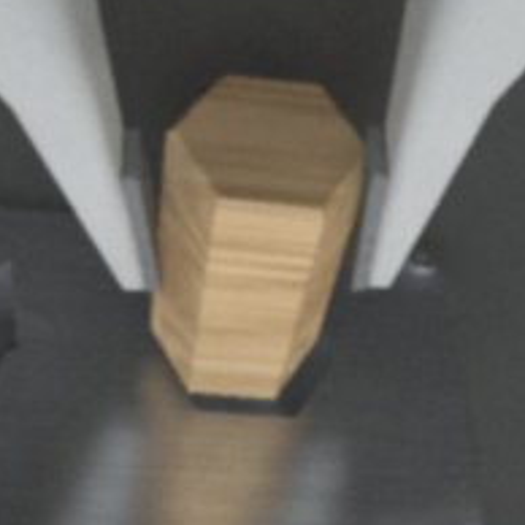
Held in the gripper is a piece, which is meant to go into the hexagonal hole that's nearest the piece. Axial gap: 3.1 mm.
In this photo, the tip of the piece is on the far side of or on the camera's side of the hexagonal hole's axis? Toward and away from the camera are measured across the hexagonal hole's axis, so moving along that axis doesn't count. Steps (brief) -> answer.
Tip at (233, 335), hexagonal hole at (247, 347)
Gap along the axis ≈ 3.1 mm
Pushed straight in, it lands at (231, 349)
Its miss has a component of 5.0 px towards the camera
Scale that way ≈ 5.43 px/mm
Offset = 5.0 / 5.43 = 0.9 mm
So: Camera's side

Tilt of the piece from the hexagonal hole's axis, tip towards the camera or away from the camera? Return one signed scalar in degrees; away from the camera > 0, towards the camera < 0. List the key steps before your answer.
If it were straight, the piece would be seen about 39° from end-on
It's seen about 34° from end-on
Its tail end leans 39 - 34 = 5° towards the camera, so its tip points away from the camera
So: 5

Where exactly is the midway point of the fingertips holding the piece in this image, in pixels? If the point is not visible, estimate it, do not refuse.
(256, 268)

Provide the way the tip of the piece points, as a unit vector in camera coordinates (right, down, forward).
[-0.14, 0.56, 0.81]

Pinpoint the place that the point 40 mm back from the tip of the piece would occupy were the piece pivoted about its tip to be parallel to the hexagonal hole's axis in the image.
(269, 121)
